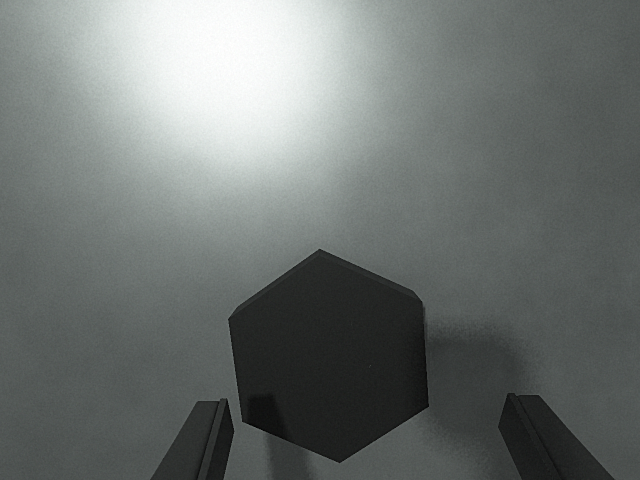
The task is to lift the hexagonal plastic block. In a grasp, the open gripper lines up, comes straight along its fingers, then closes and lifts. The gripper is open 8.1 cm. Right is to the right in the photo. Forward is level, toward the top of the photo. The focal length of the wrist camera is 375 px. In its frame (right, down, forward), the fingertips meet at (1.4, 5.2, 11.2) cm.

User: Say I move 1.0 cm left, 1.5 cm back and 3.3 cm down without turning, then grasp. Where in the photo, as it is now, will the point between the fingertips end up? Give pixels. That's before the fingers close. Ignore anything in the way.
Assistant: (331, 395)

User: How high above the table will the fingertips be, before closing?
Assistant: 0.9 cm

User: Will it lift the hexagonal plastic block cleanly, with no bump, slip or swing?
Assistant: Yes.
